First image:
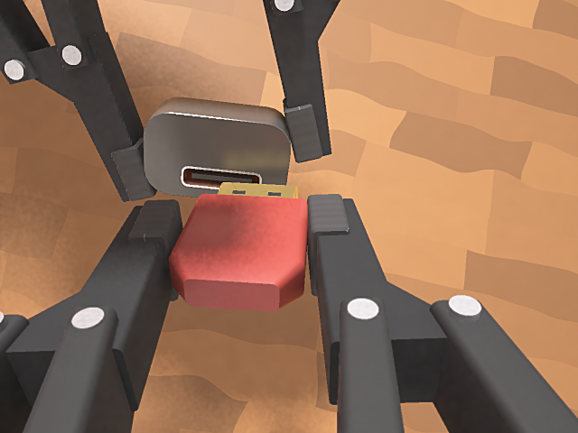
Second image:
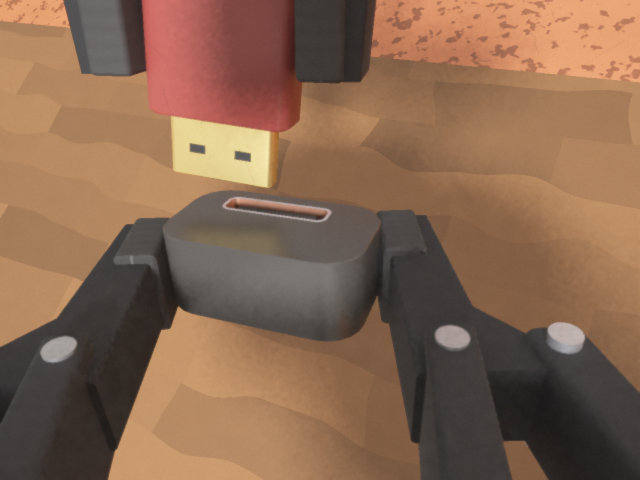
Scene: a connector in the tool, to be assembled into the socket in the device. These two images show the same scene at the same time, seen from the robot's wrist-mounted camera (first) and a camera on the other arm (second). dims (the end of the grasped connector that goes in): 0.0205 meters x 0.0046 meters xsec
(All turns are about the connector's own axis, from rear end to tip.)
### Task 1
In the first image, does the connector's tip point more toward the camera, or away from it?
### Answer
away
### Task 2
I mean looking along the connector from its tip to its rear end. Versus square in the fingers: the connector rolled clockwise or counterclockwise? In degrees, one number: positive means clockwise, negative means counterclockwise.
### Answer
-3
